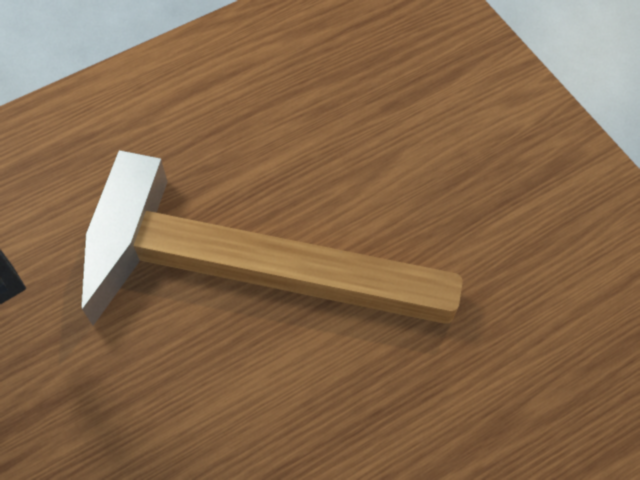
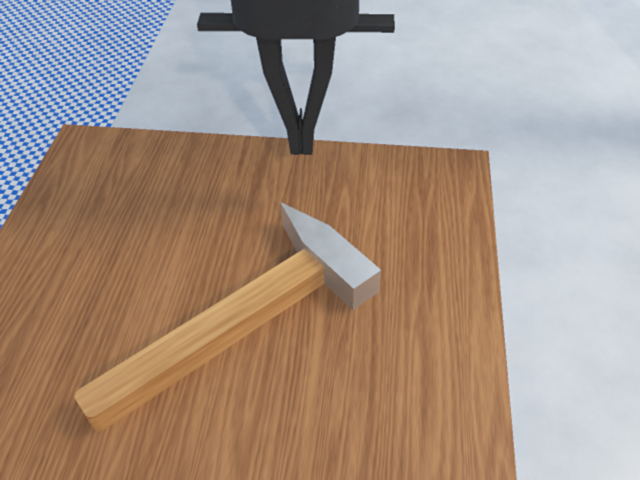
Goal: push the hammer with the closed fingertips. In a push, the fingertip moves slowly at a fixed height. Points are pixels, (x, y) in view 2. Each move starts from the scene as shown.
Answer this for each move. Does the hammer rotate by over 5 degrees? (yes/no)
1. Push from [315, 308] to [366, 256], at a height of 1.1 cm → yes
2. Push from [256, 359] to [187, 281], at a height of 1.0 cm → yes
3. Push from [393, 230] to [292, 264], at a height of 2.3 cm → no
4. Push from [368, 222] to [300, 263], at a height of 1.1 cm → yes
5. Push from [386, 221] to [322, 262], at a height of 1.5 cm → no
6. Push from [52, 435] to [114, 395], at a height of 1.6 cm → no
